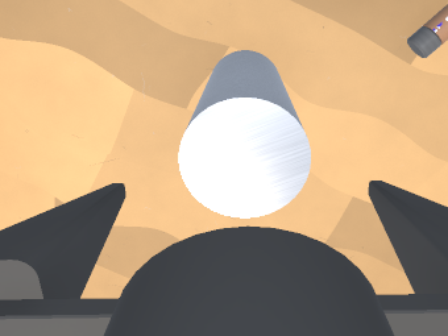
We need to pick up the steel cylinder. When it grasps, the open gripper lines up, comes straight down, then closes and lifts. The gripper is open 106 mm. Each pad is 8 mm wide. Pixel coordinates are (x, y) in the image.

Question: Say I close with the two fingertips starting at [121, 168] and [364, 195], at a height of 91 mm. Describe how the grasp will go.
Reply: It slips out as the fingers close.
